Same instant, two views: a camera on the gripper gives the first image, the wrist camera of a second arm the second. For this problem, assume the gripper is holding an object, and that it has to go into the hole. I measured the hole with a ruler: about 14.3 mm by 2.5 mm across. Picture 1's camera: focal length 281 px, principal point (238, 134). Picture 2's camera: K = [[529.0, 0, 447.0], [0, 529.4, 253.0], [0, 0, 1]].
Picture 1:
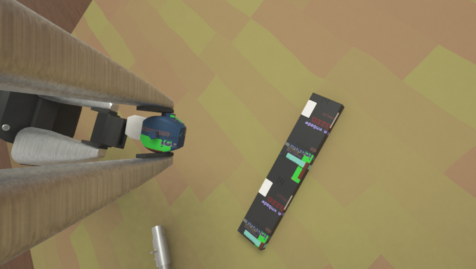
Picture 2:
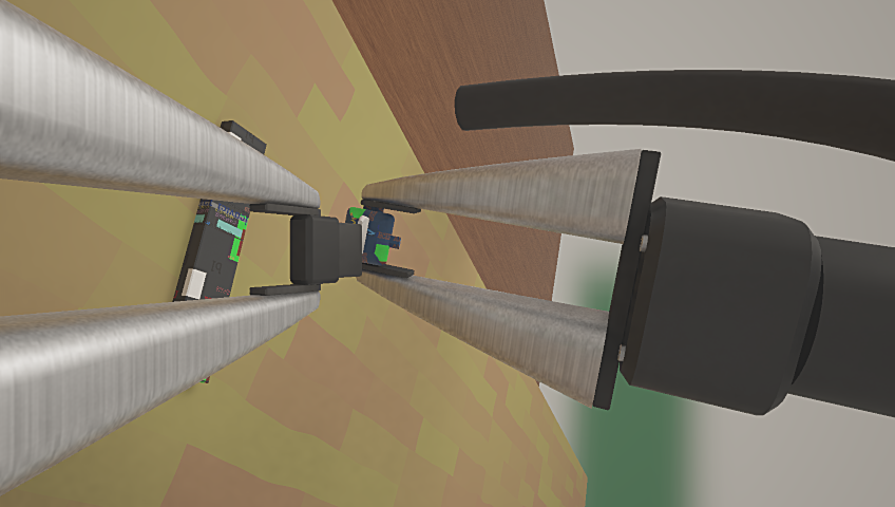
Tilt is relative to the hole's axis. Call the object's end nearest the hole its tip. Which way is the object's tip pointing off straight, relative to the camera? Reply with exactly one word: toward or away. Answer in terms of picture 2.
toward
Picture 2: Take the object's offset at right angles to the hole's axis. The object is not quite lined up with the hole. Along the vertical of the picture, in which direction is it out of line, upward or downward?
Upward
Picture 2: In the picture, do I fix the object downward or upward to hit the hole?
Fix it downward in the picture.
